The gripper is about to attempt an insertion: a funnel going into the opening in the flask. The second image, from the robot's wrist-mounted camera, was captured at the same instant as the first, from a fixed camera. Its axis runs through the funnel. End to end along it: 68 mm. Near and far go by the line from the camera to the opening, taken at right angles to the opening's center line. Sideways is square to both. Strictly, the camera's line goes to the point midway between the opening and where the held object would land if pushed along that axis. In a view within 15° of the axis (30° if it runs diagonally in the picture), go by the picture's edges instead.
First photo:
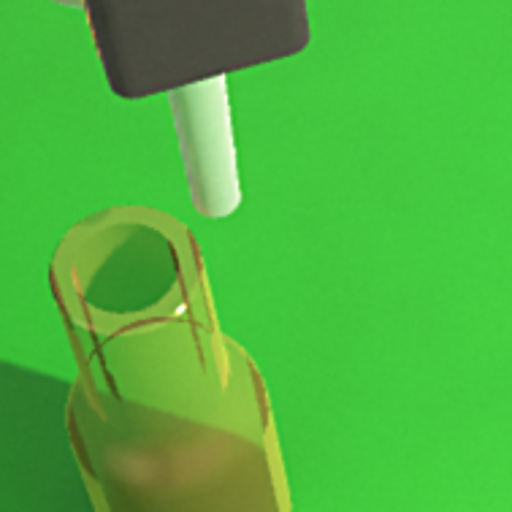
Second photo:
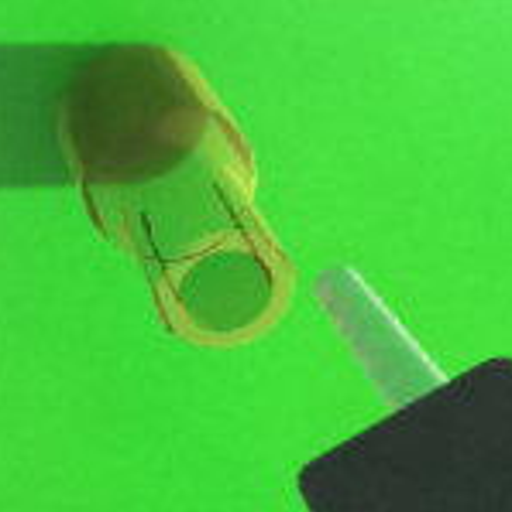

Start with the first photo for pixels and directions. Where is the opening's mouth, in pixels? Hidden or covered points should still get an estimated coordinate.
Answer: (125,268)
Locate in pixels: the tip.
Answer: (215,197)
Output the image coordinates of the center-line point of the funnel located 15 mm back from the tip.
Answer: (201,113)
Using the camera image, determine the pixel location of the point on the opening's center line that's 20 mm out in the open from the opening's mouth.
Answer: (94,163)
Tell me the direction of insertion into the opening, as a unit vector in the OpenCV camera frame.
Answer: [0.01, 0.39, 0.92]
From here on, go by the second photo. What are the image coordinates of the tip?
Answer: (336,285)
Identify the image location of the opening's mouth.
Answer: (225,292)
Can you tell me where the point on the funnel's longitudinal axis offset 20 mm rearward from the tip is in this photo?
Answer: (405,376)
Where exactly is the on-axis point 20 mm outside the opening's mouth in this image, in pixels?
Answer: (271,379)
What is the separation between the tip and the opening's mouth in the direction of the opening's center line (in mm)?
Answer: 9.7 mm
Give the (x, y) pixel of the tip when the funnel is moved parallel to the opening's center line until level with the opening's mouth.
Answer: (310,247)
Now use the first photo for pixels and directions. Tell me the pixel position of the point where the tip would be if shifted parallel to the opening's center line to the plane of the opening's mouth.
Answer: (227,246)
